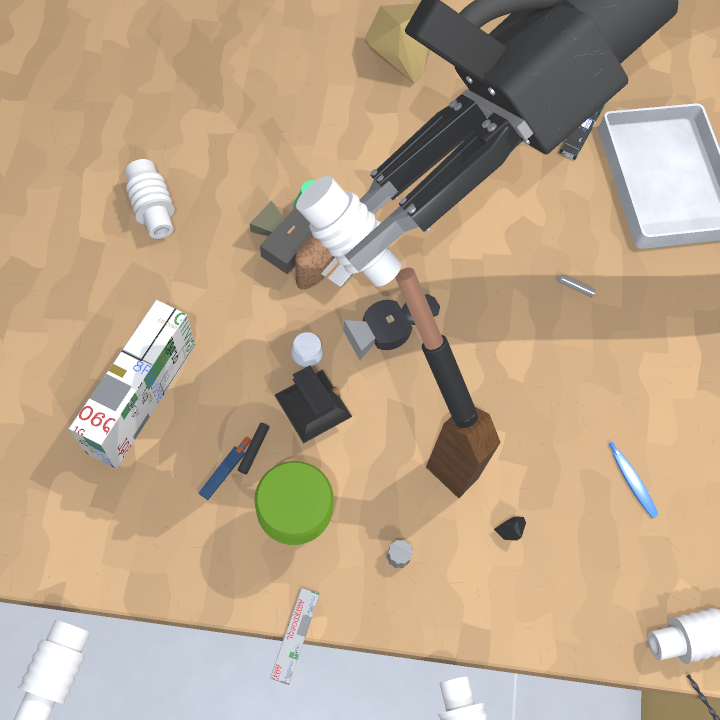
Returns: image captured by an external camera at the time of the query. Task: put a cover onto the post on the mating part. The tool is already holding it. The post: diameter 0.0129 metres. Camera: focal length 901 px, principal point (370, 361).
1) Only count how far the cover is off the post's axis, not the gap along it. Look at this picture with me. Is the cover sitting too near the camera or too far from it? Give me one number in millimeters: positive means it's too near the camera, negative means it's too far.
+2.7 mm

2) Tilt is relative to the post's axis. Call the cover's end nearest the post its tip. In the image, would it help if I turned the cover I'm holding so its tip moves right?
No

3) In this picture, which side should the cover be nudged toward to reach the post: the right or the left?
It should be nudged toward the right.

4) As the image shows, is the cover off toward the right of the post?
No

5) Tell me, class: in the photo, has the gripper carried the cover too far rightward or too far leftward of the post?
It has carried it too far leftward.
